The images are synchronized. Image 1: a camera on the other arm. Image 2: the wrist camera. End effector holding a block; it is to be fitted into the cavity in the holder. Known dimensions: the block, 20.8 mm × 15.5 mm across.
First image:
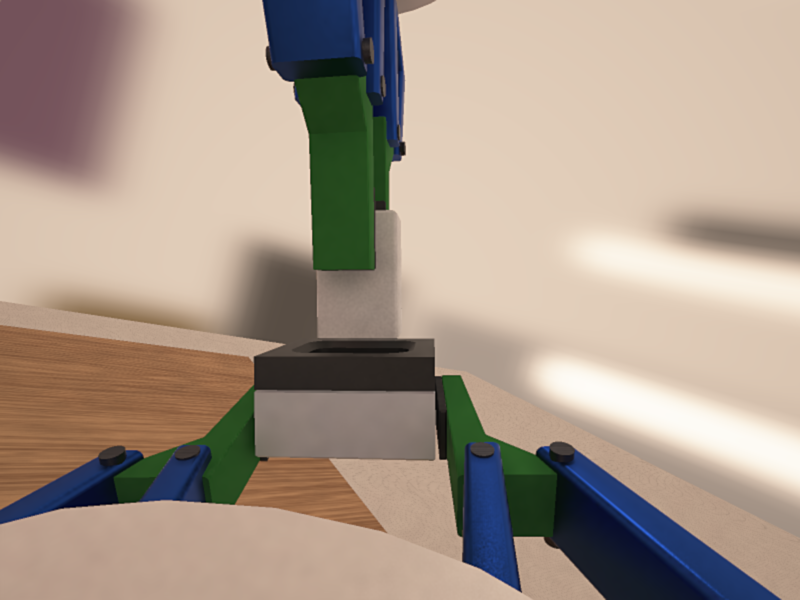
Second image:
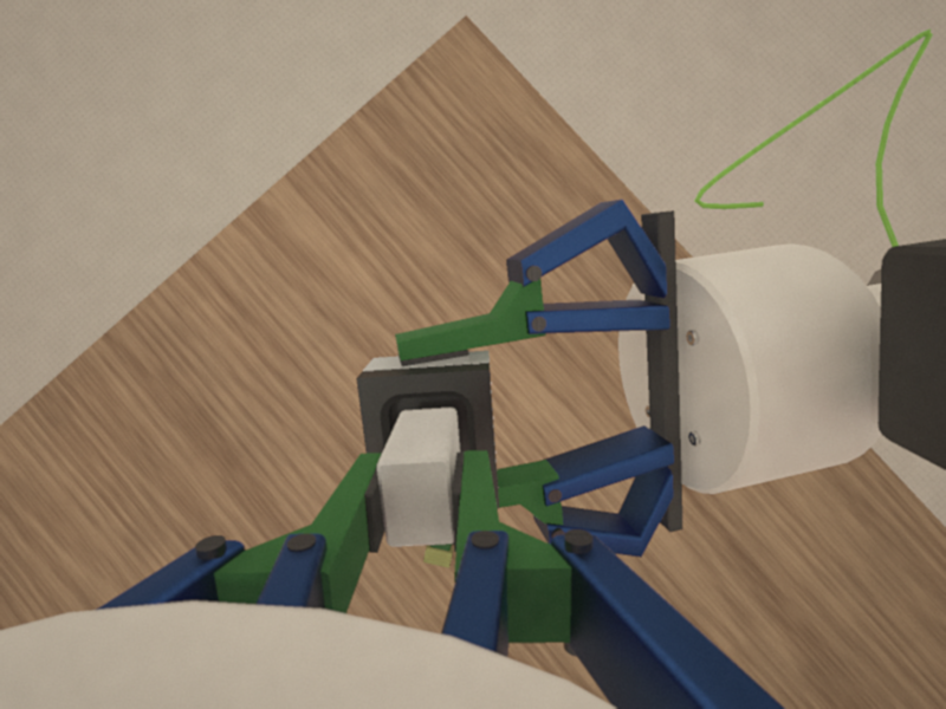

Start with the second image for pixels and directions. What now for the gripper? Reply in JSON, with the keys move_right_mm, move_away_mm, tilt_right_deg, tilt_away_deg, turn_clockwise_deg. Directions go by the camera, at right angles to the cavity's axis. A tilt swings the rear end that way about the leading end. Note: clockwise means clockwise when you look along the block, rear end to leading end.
{"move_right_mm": -0.4, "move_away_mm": 1.7, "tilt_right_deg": 0, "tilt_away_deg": 0, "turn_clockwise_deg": 0}

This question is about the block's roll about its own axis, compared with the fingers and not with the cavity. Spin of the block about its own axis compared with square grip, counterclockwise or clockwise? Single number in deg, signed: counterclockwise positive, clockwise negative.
2

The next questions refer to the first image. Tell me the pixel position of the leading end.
(361, 337)

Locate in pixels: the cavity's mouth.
(356, 346)

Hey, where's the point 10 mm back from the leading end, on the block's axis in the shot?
(361, 300)

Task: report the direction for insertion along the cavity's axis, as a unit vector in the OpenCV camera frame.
[0.01, 1.00, 0.03]

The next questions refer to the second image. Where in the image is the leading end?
(431, 443)

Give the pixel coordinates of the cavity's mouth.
(429, 445)

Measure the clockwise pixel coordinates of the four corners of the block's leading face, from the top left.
(402, 412), (453, 409), (459, 474), (409, 477)

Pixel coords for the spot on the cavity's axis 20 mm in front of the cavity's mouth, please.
(421, 478)

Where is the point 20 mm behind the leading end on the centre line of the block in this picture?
(423, 477)

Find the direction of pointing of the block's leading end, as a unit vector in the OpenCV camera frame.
[0.02, -0.23, 0.97]

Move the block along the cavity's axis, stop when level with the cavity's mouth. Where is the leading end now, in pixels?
(432, 440)

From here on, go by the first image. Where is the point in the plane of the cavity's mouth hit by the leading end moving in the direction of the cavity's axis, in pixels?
(361, 346)
